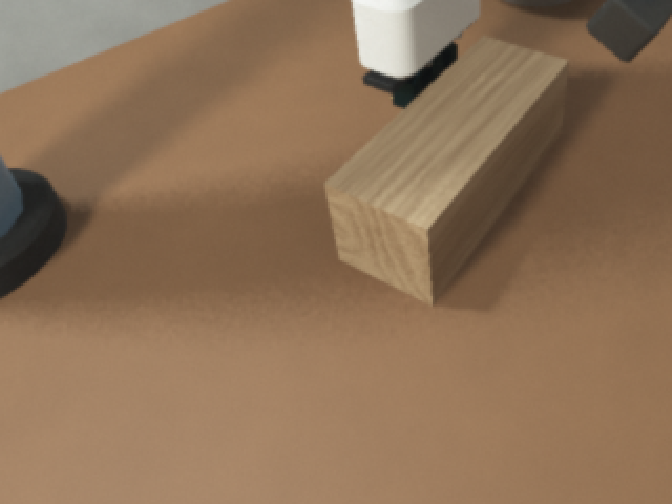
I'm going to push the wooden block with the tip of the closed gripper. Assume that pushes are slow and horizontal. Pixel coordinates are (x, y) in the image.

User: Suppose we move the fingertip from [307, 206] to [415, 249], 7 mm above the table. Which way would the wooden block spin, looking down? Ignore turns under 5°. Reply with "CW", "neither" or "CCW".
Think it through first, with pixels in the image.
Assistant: In the image, it goes mostly right.
The center of mass is at [461, 153]. Projected to the push's height, it's at [461, 180].
The push's line passes below the center of mass.
Pushing right, below the center of mass, turns it counterclockwise.
Answer: CCW
